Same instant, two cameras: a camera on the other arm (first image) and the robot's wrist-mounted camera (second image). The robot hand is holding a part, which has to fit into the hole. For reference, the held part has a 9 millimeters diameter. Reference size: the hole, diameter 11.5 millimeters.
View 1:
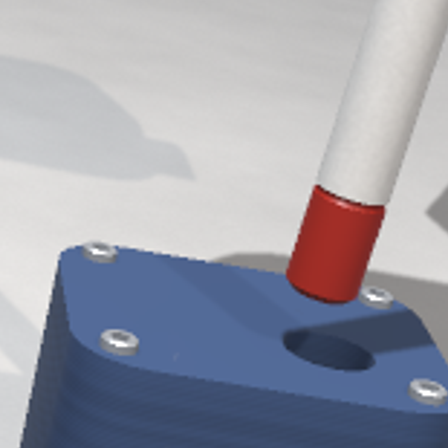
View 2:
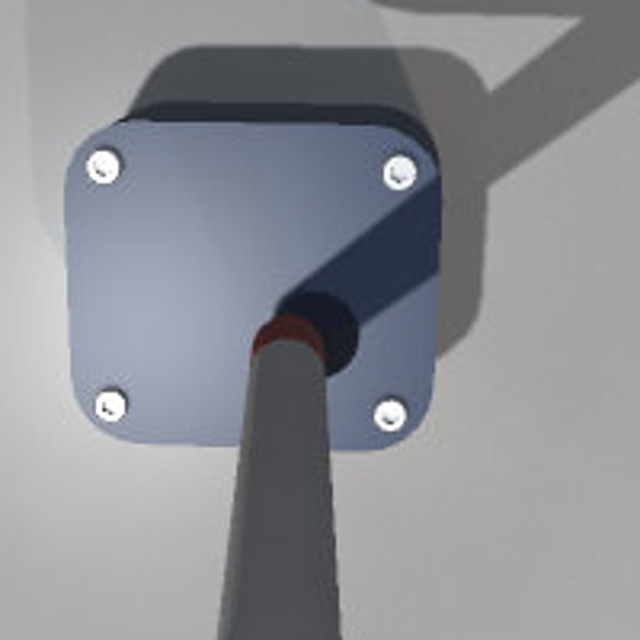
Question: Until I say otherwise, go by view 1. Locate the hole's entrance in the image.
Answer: (328, 351)
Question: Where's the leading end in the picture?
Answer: (318, 292)
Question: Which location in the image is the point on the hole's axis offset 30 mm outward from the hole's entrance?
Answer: (386, 117)
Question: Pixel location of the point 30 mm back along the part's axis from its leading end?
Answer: (396, 58)
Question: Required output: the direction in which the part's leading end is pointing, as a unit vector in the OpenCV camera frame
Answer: [-0.27, 0.93, 0.27]
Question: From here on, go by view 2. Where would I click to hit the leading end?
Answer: (287, 349)
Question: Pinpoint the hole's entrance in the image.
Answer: (315, 335)
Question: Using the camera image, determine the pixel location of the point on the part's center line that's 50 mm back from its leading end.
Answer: (284, 475)
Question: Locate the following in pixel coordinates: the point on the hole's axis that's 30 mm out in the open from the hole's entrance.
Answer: (297, 397)
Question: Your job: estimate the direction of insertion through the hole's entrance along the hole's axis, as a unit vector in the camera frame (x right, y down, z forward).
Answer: [0.10, -0.35, 0.93]
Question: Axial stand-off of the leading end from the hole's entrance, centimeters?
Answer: 0.73 cm
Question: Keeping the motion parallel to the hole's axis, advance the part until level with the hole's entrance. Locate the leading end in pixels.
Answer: (292, 336)
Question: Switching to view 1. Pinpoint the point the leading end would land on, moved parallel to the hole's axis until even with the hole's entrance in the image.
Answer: (305, 347)
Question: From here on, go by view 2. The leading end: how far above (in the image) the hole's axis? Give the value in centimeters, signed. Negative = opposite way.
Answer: -0.01
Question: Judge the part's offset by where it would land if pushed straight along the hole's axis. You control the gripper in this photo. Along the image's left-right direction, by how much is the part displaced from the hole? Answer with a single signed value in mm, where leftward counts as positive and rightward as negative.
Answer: +3.0 mm
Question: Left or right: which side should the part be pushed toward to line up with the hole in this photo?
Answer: right
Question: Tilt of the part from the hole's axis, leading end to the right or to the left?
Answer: left
